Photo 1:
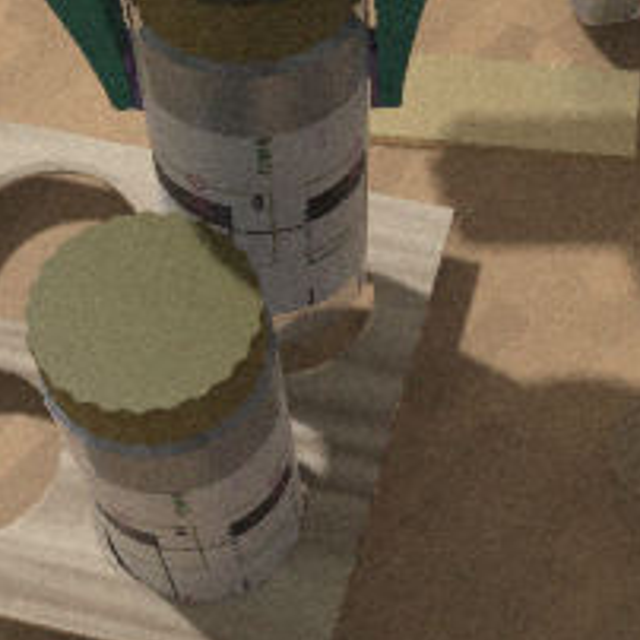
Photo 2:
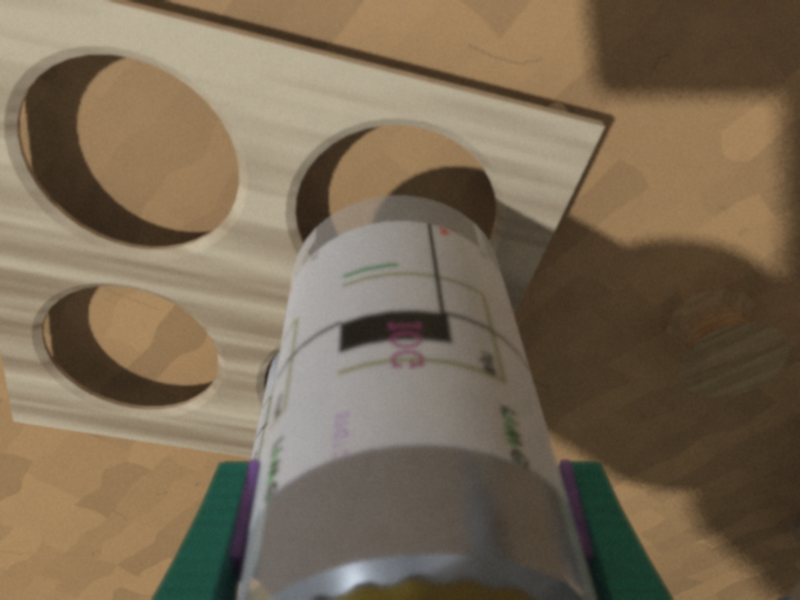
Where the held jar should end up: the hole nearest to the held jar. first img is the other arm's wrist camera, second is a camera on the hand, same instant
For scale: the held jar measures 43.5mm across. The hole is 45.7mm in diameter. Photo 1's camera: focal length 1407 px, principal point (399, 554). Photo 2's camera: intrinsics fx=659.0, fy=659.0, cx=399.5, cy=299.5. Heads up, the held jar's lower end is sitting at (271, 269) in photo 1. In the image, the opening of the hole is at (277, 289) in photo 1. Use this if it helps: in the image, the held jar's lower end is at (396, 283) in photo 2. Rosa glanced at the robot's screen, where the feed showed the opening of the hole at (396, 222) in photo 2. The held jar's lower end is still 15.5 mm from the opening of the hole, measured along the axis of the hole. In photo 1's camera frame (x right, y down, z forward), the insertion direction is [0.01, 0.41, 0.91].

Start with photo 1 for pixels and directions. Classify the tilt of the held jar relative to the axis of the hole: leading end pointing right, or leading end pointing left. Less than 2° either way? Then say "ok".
Left

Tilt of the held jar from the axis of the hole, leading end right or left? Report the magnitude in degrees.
Left, 3°

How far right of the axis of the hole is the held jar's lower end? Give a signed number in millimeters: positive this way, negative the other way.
-1

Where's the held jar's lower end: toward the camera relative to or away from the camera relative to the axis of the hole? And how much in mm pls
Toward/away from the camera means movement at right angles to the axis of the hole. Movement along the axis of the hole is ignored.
Toward, 5 mm

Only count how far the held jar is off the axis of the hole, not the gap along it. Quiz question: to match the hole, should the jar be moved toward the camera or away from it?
Away from it

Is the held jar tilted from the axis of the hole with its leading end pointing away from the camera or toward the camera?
Toward

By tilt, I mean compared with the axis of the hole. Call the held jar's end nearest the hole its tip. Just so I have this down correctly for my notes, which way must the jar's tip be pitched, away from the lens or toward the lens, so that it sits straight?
Away
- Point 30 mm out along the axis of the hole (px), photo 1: (265, 210)
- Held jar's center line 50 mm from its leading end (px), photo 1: (257, 105)
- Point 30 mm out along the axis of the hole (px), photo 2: (395, 308)
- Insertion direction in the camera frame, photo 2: [0.00, -0.64, 0.77]
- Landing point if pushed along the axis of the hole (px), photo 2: (396, 241)
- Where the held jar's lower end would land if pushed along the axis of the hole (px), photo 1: (277, 308)

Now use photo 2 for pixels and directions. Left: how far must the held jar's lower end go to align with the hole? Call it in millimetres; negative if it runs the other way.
0
